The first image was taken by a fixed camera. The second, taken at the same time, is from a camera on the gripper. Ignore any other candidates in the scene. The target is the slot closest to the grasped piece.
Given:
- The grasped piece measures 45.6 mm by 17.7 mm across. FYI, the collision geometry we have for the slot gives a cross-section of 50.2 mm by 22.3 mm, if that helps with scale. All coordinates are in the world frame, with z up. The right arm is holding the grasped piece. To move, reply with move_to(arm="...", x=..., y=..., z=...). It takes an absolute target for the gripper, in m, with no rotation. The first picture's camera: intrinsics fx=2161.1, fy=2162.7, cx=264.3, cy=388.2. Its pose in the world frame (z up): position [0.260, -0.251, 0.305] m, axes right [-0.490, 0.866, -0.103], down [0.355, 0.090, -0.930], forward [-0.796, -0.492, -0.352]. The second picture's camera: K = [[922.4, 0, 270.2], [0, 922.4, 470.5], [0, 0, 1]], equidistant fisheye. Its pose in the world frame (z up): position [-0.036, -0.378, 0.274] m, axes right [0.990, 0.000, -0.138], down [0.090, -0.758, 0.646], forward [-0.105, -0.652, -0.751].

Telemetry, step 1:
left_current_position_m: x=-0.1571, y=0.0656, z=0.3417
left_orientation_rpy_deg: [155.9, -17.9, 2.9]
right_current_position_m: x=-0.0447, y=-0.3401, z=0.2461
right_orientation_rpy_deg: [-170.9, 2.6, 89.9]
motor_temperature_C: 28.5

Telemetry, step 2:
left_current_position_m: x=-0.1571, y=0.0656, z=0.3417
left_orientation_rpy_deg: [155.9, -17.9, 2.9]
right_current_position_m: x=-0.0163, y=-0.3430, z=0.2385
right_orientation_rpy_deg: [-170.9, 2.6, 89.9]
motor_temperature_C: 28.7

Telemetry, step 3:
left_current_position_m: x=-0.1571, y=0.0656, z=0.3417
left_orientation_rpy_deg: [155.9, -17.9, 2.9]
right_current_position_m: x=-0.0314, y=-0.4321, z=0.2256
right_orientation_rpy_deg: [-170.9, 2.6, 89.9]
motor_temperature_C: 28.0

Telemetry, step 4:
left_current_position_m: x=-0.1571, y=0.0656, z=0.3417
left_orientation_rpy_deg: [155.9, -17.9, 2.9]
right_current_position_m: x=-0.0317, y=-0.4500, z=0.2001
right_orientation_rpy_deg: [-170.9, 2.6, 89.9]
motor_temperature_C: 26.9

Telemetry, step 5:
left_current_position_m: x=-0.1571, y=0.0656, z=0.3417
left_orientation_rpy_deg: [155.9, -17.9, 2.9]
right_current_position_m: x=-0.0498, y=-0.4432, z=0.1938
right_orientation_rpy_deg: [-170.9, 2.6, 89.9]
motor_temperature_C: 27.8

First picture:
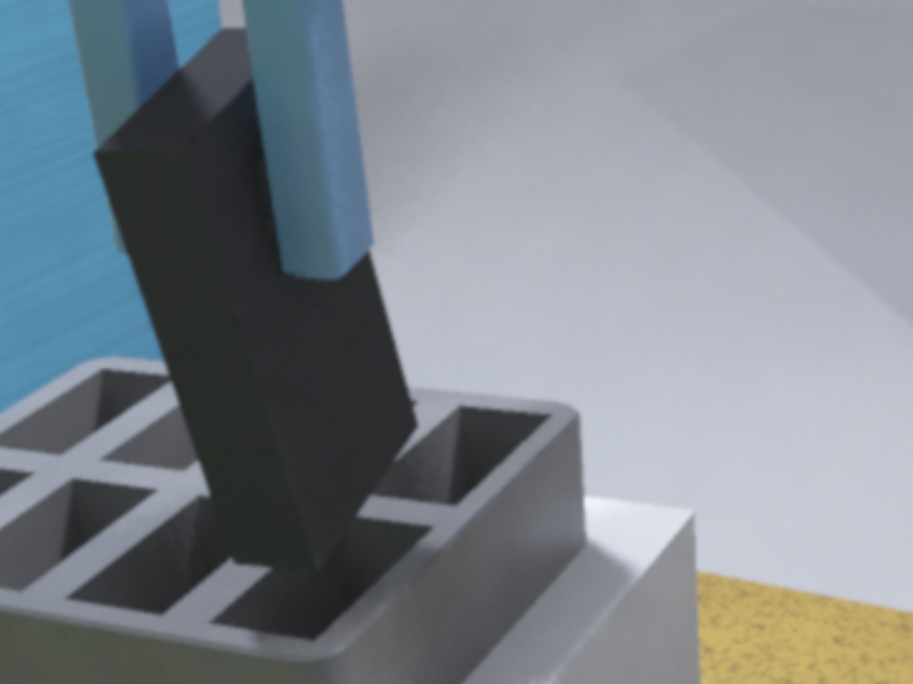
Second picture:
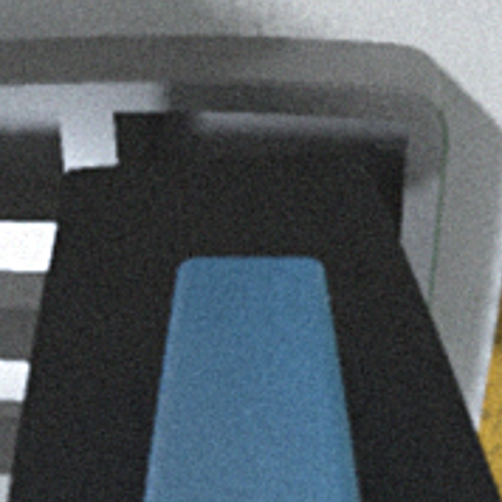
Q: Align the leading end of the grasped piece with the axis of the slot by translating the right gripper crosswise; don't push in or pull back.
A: move_to(arm="right", x=-0.0454, y=-0.4432, z=0.1938)
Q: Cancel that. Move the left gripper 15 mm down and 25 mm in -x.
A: move_to(arm="left", x=-0.1821, y=0.0656, z=0.3267)
